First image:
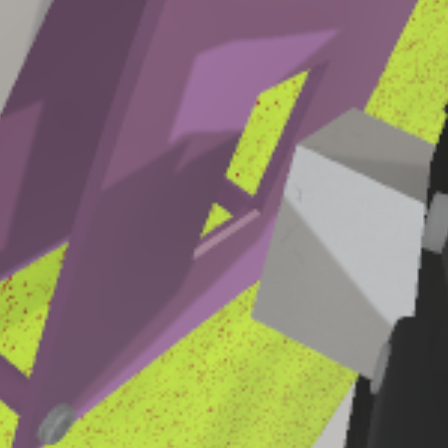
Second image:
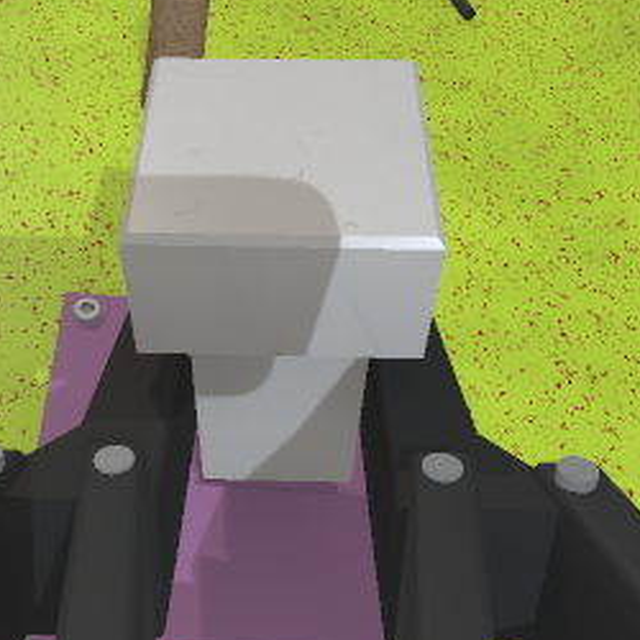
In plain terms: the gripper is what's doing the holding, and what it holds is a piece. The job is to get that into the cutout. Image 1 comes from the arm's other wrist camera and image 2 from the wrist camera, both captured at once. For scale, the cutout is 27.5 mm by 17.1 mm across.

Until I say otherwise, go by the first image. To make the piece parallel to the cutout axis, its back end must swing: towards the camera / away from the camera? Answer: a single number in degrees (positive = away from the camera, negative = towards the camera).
+3
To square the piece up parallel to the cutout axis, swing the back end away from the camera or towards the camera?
away
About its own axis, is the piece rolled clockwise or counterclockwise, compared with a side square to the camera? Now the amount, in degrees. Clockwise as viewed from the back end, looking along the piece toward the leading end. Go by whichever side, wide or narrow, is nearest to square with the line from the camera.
counterclockwise, 31°
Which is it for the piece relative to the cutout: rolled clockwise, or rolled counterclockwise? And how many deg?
clockwise, 2°
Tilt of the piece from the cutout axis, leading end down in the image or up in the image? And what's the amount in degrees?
down, 9°
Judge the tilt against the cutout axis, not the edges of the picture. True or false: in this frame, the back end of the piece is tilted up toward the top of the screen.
True
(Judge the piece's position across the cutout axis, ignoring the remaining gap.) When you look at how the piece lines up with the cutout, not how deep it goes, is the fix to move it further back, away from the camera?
Yes
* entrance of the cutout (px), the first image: [260, 159]
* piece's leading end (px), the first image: [301, 212]
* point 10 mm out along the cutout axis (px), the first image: [316, 199]
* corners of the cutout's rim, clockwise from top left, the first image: [260, 97], [326, 64], [259, 211], [195, 255]
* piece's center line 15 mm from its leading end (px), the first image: [399, 260]
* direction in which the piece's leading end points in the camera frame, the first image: [-0.89, -0.42, 0.17]
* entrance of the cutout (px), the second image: [269, 447]
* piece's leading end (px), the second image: [277, 442]
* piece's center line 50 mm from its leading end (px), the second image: [281, 255]
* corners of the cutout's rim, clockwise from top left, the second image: [203, 405], [334, 416], [338, 491], [199, 480]
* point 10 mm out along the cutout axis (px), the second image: [277, 421]
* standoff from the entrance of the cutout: 10.3 mm
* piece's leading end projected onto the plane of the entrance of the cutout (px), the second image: [269, 468]
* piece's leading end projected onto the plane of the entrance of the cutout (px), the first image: [242, 169]
